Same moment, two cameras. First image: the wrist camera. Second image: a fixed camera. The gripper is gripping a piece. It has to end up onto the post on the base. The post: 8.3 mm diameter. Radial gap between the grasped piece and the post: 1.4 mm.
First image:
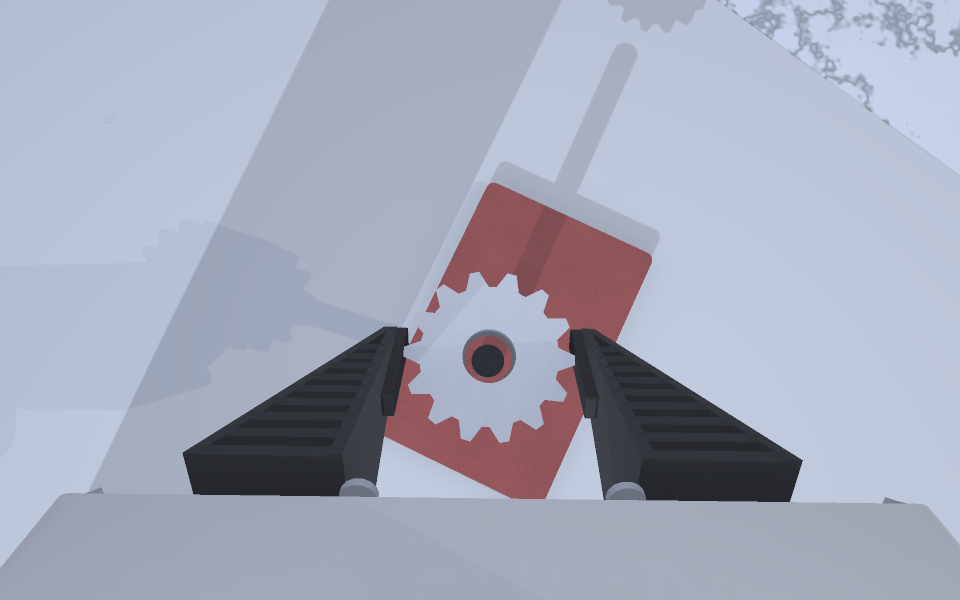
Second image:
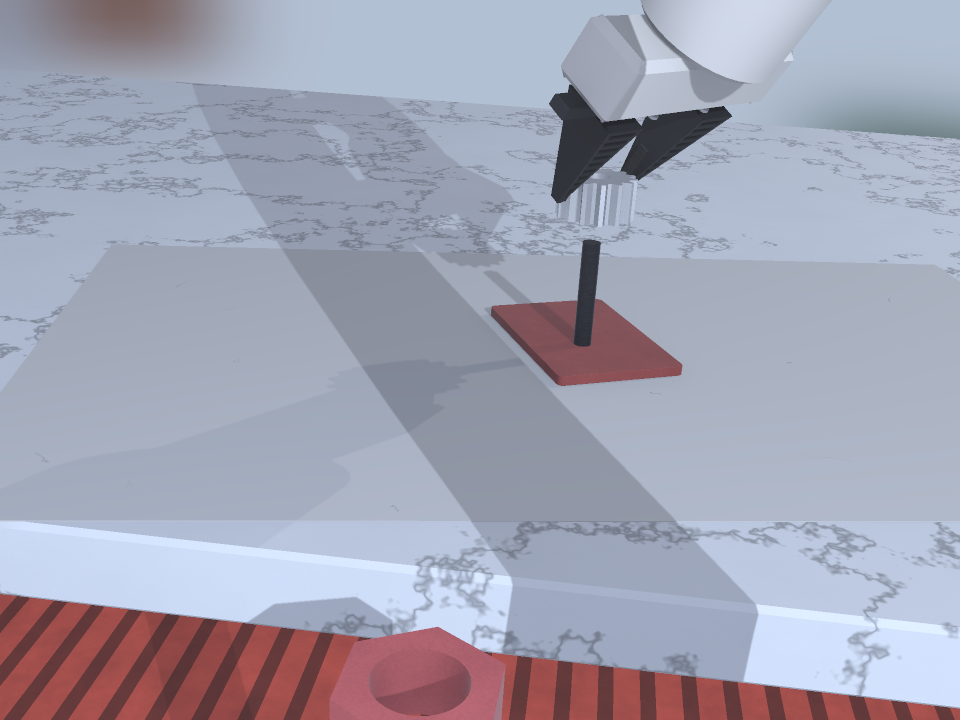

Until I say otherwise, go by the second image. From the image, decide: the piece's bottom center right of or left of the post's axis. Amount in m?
0.000 m
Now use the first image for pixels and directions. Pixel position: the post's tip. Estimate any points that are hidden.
(487, 360)
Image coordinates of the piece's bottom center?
(488, 359)
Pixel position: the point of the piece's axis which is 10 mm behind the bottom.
(488, 357)
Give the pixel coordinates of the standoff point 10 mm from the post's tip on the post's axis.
(488, 359)
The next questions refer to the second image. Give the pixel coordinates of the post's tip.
(591, 242)
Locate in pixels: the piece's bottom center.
(594, 216)
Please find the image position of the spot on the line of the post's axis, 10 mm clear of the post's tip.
(593, 220)
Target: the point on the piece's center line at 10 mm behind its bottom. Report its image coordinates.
(596, 194)
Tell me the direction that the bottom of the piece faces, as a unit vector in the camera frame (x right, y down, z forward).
[-0.05, 0.92, 0.38]
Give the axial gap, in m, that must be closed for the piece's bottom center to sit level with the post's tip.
0.012 m
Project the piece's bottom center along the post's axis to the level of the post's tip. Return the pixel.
(591, 242)
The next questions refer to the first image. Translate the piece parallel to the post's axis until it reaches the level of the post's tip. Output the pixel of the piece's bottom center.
(487, 360)
